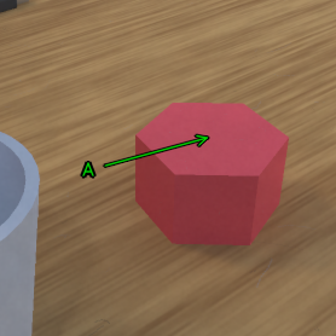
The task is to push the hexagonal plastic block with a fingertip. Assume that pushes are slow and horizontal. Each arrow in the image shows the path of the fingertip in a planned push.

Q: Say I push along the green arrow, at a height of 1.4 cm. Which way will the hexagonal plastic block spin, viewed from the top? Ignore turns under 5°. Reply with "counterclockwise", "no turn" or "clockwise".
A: clockwise
